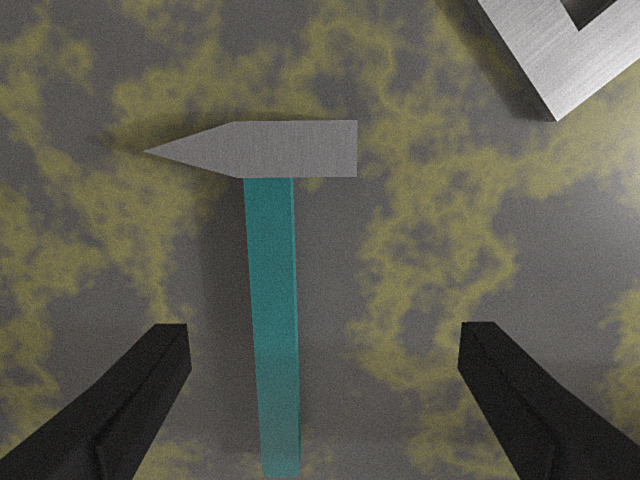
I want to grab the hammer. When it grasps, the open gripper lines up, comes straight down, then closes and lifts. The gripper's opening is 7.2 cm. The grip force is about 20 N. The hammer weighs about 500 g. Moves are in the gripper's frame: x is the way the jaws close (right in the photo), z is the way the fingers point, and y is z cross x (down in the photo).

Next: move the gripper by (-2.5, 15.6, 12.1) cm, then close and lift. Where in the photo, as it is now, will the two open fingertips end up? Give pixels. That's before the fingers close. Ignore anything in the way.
(235, 453) and (341, 452)

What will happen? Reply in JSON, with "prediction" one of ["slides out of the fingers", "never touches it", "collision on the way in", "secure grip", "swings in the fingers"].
{"prediction": "swings in the fingers"}

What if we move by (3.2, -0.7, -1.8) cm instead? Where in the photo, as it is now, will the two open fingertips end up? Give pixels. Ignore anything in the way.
(303, 365) and (638, 363)

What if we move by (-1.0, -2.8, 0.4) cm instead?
(142, 241) and (423, 239)

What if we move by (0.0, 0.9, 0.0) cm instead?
(192, 374) and (456, 373)

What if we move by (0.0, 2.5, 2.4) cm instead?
(219, 375) and (429, 374)

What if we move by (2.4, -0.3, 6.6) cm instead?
(295, 257) and (463, 256)

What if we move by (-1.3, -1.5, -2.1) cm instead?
(85, 337) and (437, 336)

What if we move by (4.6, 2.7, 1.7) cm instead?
(355, 391) and (577, 390)
